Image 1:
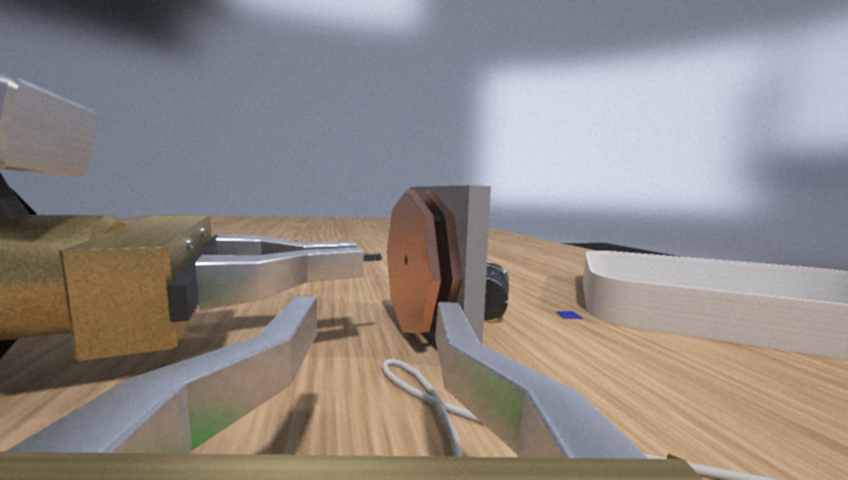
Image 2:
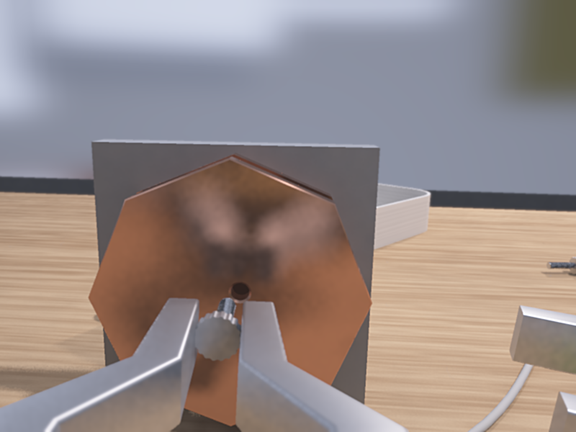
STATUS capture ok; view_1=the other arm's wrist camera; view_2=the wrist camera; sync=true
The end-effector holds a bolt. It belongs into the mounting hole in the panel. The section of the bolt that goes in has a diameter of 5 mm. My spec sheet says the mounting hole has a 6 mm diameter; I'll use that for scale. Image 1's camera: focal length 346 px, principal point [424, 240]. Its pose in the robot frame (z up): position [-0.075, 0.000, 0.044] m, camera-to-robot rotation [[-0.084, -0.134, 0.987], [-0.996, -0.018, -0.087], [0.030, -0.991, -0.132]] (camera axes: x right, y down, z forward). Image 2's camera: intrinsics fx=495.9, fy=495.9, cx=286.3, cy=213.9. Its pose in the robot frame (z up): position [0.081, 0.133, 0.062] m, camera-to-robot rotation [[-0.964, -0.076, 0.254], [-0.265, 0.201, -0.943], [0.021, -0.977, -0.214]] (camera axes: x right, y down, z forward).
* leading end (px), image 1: [380, 257]
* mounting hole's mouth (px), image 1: [405, 259]
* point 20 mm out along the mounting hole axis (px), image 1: [373, 261]
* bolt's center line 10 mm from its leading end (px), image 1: [364, 257]
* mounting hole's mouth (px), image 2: [240, 292]
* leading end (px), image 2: [227, 305]
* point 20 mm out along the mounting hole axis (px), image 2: [233, 318]
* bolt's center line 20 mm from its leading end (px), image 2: [217, 337]
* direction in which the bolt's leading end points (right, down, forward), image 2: [0.00, -0.21, 0.98]
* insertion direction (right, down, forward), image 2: [0.00, -0.21, 0.98]
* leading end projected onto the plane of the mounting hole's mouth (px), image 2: [232, 286]
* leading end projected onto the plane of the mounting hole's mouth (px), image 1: [404, 256]

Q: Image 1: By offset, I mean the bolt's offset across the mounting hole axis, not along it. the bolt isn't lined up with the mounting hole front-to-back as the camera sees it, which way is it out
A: back, away from the camera

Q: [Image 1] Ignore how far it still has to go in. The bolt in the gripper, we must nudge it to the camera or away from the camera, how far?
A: To the camera, 1.8 mm.

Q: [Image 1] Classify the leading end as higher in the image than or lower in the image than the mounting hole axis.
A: higher
